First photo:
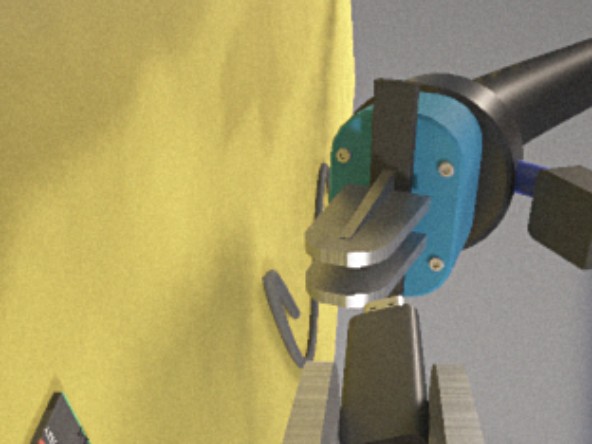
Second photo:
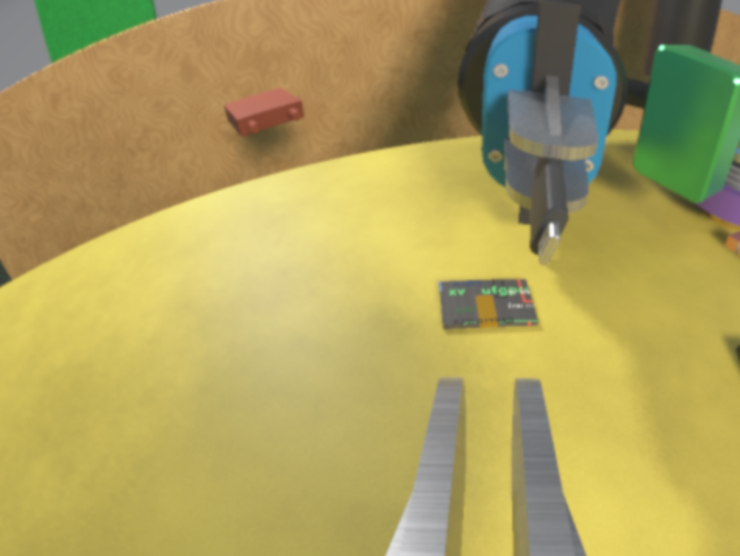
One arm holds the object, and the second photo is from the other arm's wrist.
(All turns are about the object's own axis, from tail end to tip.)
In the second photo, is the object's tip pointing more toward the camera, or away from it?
toward

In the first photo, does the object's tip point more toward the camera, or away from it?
away

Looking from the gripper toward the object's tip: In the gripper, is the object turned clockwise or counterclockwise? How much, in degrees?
15° counterclockwise

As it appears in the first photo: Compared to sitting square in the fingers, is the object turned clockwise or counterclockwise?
counterclockwise
